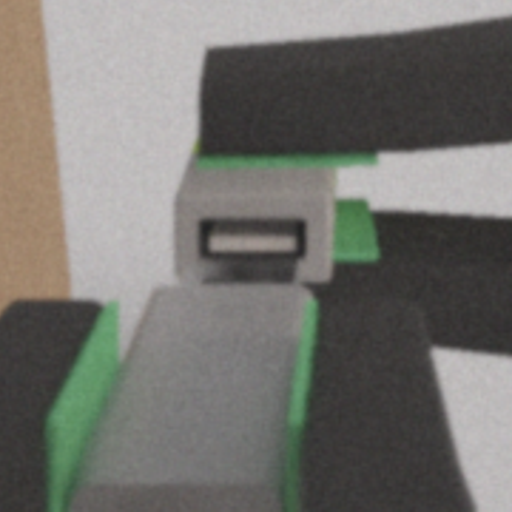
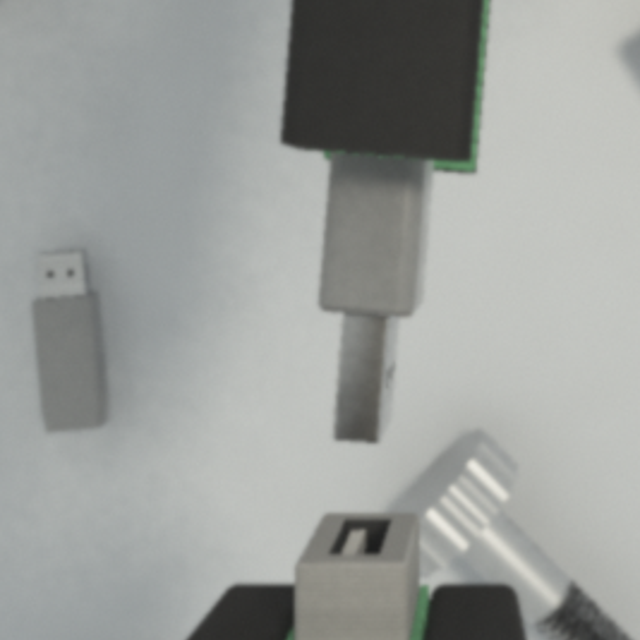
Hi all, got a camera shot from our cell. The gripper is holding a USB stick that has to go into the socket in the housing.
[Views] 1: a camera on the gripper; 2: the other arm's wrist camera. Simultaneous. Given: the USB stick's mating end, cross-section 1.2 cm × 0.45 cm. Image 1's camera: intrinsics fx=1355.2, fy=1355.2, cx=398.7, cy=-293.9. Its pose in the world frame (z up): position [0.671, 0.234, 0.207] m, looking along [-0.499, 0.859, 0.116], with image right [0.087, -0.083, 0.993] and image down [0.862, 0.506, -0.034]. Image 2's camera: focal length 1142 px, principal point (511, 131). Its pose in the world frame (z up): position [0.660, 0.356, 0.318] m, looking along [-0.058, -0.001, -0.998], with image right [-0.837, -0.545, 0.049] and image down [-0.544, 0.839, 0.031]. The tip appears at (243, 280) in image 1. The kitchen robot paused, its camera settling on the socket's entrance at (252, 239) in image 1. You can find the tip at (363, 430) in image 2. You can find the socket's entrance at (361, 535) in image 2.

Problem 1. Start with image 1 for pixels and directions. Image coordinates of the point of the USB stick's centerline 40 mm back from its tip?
(189, 488)
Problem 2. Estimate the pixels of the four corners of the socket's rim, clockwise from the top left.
(197, 218), (306, 218), (306, 260), (197, 260)
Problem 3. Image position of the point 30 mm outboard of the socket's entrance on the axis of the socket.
(222, 383)
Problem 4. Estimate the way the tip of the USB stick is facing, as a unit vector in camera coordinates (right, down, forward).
[-0.01, 0.03, 1.00]
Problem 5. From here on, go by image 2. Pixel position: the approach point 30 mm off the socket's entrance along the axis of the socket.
(364, 228)
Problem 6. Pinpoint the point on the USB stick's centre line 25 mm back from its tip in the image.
(383, 177)
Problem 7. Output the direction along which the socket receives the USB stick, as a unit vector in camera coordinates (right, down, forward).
[0.00, 1.00, -0.07]
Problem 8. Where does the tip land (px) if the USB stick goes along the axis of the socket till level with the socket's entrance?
(362, 535)
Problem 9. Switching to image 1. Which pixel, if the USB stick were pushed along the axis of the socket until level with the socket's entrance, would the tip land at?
(251, 238)
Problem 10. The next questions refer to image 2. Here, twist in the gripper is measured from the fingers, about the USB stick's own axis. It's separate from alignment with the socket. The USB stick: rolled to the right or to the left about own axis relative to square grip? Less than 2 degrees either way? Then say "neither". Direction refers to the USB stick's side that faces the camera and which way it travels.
neither
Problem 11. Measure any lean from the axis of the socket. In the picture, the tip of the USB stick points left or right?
left
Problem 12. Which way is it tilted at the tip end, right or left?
left
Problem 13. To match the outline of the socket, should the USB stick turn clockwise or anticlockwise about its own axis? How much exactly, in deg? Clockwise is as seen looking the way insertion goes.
0.0 degrees
